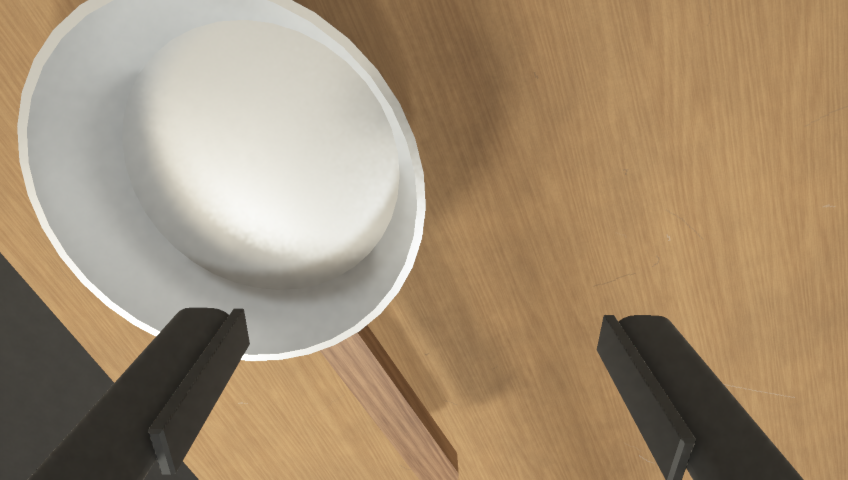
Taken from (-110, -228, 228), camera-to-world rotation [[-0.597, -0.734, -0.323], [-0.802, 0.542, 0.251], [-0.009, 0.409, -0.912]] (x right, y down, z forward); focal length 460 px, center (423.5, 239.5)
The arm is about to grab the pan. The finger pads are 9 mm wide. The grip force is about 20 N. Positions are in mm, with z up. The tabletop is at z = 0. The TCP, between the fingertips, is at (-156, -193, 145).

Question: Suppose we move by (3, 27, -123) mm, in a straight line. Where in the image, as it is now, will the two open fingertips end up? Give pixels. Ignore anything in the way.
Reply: (296, 198) and (457, 200)

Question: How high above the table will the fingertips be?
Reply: 22 mm

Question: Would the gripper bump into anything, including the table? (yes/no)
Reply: no

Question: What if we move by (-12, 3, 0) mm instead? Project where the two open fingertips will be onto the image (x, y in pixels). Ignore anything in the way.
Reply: (276, 367) and (612, 373)

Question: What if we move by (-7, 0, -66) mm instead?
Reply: (328, 229) and (544, 232)

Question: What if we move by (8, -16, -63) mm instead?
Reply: (333, 172) and (565, 176)

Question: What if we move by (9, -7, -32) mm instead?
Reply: (285, 219) and (566, 224)

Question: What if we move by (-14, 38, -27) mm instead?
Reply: (224, 368) and (477, 372)
